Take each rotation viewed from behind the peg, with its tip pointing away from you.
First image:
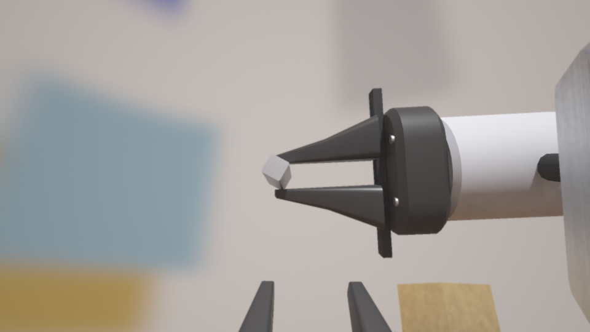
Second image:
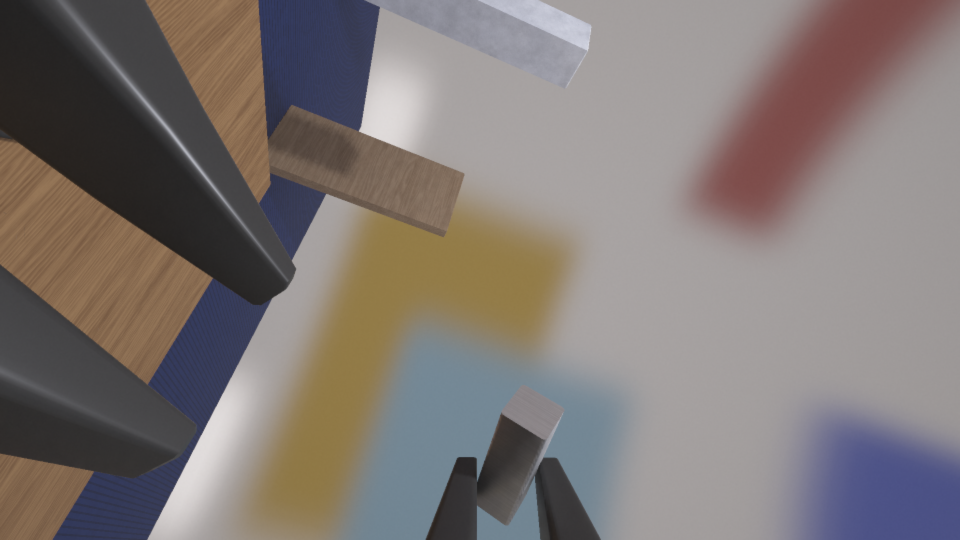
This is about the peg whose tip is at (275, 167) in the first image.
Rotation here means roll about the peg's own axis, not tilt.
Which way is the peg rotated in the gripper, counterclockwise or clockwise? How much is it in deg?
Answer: counterclockwise, 31°
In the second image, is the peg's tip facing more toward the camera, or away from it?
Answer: toward
